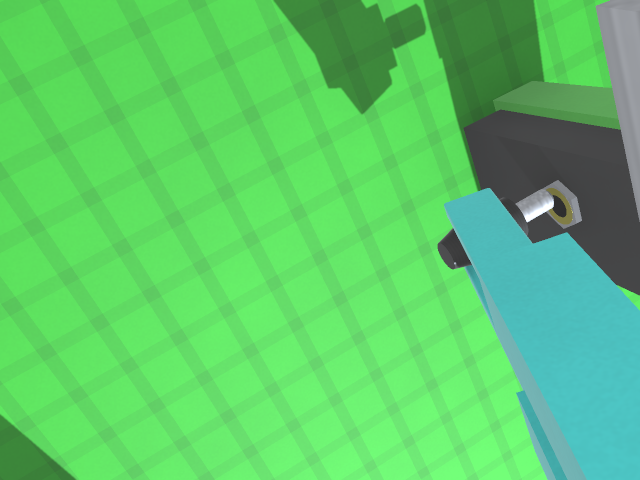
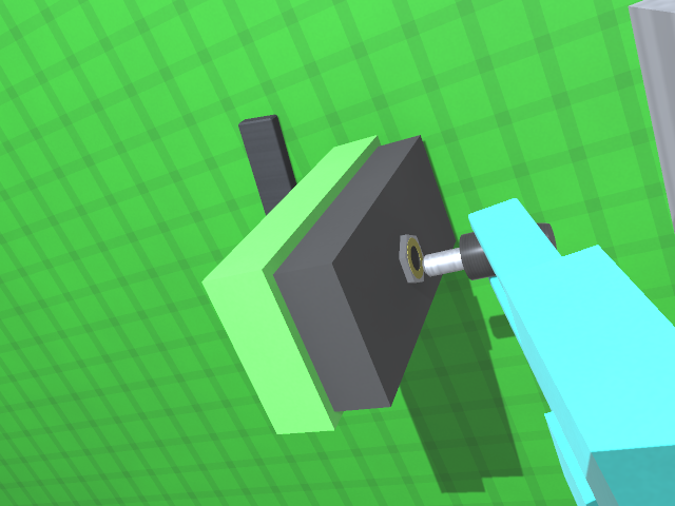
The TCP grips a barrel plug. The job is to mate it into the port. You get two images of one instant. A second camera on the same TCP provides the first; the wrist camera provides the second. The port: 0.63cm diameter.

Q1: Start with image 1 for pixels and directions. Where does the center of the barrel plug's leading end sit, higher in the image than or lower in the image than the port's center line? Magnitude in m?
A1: Higher, 0.0031 m

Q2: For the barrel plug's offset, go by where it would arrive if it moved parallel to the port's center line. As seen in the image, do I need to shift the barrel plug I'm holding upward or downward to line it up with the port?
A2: downward

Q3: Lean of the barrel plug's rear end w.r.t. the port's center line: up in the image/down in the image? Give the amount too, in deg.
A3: Down, 1.7°

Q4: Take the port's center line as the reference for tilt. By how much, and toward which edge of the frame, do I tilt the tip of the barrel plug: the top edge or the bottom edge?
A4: 1.7° toward the bottom edge

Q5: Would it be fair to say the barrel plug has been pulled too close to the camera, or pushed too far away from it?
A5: pulled

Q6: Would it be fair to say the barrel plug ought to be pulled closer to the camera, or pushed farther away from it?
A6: pushed
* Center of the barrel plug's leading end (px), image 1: (548, 197)
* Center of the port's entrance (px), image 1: (558, 206)
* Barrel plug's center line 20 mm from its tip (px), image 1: (483, 234)
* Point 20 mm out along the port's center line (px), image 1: (492, 241)
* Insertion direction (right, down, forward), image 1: [0.88, -0.44, 0.18]
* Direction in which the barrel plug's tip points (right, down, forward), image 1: [0.87, -0.47, 0.16]
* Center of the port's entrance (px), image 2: (415, 258)
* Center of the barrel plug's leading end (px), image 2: (425, 266)
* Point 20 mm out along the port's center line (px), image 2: (495, 243)
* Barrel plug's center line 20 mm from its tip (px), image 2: (504, 249)
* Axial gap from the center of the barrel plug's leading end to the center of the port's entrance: 0.0014 m
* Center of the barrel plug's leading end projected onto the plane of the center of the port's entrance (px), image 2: (420, 267)
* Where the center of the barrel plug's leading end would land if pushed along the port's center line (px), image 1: (553, 194)

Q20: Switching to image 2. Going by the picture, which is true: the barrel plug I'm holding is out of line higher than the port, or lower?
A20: lower

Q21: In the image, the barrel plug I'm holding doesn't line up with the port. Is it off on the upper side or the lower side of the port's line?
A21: lower
